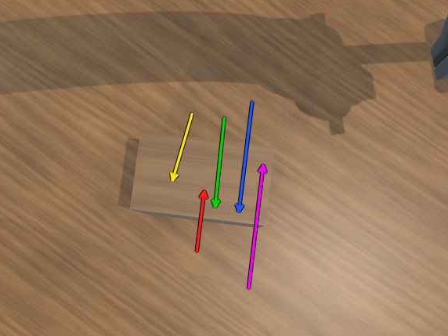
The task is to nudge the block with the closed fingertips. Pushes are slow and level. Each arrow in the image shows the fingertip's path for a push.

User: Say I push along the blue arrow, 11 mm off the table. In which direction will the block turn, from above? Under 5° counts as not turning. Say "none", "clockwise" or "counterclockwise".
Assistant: clockwise
